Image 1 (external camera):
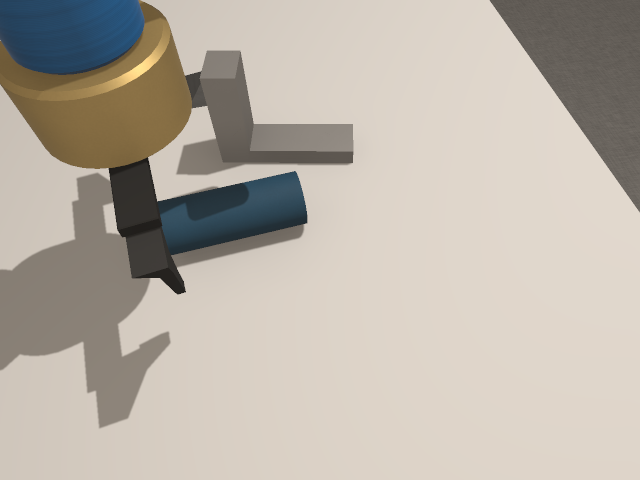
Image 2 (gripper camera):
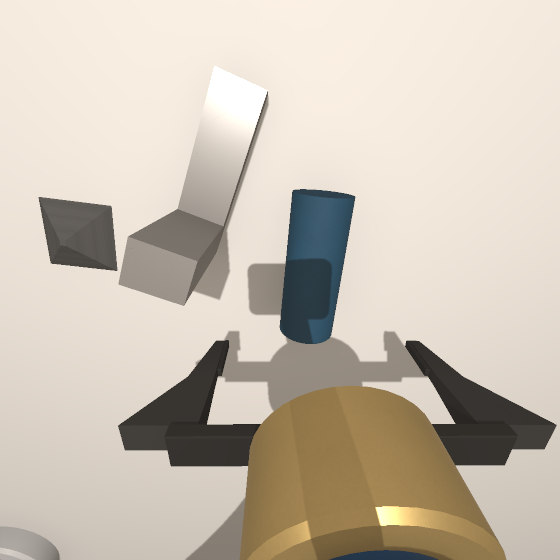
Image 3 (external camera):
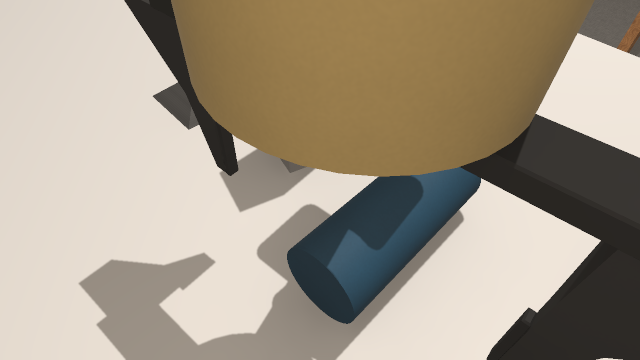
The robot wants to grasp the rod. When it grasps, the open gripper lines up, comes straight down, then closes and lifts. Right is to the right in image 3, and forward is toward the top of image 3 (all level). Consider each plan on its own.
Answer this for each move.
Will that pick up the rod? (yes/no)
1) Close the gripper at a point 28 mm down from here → yes
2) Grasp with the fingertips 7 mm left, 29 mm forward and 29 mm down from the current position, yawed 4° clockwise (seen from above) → yes
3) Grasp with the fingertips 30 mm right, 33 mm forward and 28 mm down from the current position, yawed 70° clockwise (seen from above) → no
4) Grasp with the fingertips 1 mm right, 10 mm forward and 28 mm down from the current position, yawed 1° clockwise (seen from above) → yes
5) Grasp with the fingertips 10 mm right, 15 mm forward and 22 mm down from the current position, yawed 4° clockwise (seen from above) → yes
